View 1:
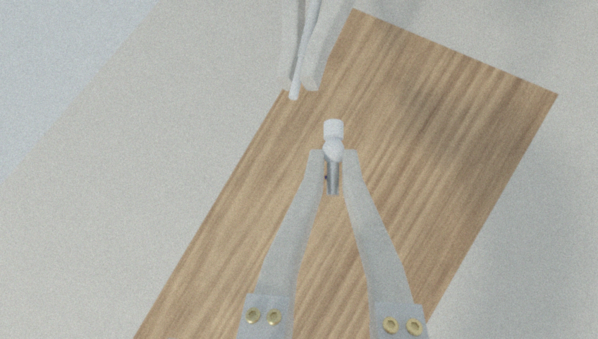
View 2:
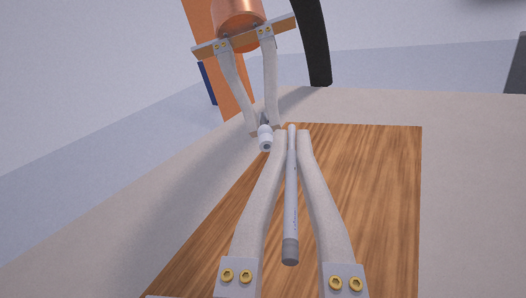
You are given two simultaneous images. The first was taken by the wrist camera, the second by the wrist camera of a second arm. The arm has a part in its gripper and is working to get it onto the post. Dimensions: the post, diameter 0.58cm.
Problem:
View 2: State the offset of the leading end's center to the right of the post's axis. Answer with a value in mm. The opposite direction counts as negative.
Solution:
-19.7

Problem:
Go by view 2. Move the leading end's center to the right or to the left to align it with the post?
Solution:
Right

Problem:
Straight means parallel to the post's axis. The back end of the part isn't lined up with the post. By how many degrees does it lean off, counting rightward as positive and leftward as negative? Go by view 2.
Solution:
-9°

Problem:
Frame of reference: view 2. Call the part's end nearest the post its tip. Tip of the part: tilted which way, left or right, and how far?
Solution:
9° to the right

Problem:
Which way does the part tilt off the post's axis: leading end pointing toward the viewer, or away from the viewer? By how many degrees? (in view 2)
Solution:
Toward, 2°

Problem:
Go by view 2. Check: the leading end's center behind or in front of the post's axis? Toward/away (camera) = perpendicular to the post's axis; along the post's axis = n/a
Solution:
Behind
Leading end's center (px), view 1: (333, 123)
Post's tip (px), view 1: (292, 97)
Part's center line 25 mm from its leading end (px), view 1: (333, 157)
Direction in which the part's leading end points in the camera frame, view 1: [0.04, -0.96, 0.29]
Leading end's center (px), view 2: (266, 146)
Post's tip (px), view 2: (291, 126)
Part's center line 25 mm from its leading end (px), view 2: (264, 129)
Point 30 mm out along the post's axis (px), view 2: (292, 106)
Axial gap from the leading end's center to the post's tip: 4.2 mm
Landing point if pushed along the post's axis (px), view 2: (266, 149)
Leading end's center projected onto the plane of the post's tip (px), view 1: (334, 117)
